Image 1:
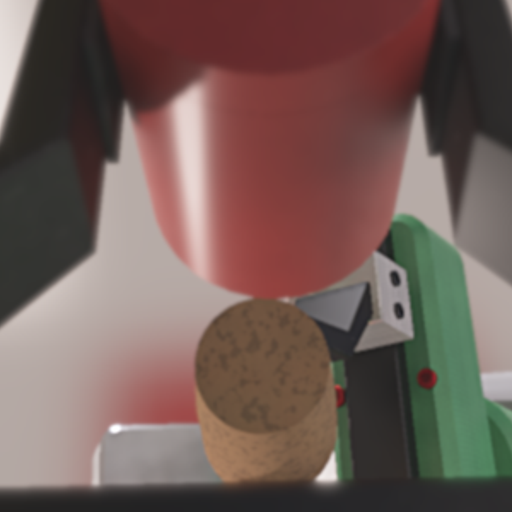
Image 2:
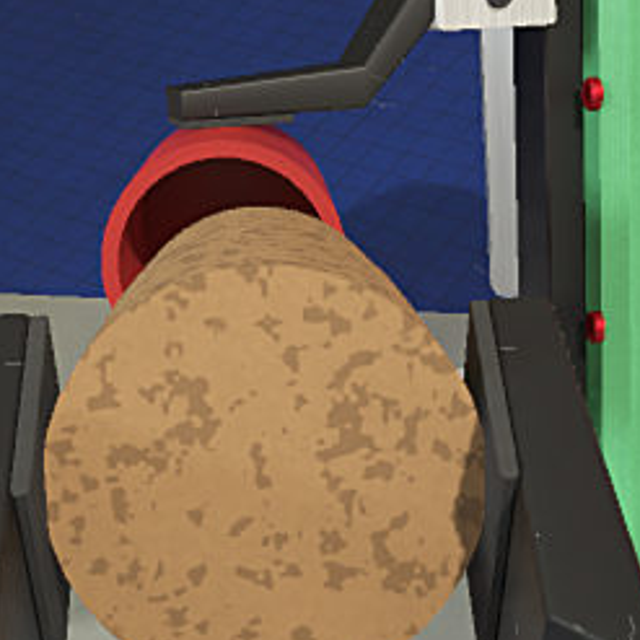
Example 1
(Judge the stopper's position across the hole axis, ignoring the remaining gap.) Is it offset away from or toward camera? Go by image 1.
Toward
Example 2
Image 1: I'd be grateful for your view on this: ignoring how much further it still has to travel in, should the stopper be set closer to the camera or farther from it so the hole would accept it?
farther
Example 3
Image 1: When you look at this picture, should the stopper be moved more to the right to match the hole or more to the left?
right
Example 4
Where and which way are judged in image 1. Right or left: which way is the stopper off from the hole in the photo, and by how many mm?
Left, 3 mm
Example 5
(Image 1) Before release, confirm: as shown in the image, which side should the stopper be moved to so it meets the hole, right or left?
Right
